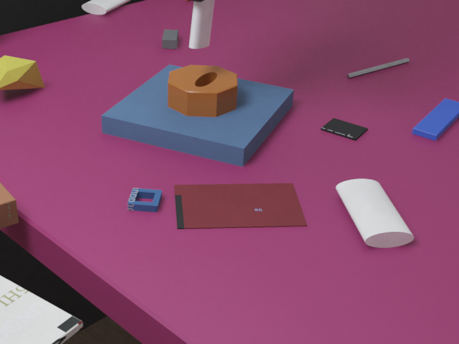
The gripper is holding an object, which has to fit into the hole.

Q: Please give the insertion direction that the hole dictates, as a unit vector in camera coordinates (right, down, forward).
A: [-0.04, 0.86, 0.50]
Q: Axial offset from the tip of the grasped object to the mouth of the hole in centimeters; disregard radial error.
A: 2.6 cm
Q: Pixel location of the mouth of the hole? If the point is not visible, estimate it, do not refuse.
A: (206, 79)
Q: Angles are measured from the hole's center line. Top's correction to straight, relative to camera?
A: 10° toward the camera.
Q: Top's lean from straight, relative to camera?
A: 10° away from the camera.
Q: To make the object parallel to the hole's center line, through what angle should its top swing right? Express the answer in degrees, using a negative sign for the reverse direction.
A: -5
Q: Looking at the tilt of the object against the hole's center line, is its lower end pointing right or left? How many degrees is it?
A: 5° left
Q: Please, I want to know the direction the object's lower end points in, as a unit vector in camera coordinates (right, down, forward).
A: [-0.13, 0.93, 0.34]
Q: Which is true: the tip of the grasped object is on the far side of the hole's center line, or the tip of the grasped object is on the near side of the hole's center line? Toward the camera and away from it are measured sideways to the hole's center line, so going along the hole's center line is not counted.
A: Far side
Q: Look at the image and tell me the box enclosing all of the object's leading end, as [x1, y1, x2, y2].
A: [189, 42, 209, 48]
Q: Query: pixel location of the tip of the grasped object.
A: (199, 45)
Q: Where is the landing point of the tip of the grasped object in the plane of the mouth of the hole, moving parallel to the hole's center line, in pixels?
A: (198, 75)
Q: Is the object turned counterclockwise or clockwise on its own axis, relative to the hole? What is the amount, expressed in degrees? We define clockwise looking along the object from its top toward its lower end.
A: 2° counterclockwise
